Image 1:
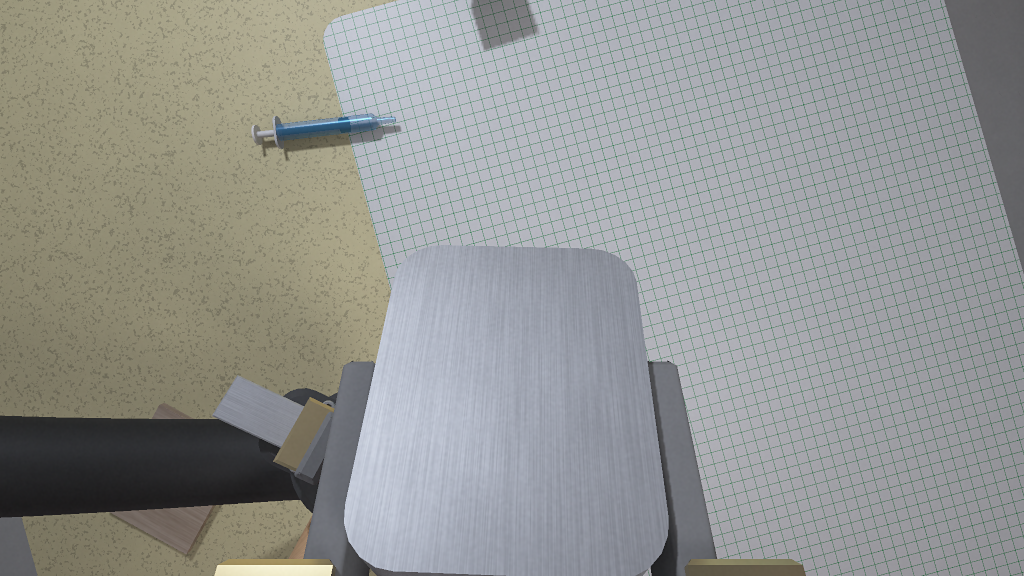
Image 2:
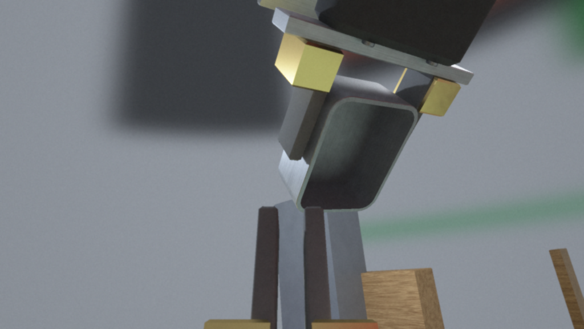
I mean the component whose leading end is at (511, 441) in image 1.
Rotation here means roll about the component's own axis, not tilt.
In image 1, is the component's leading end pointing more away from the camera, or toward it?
Away

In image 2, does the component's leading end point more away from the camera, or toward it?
Toward
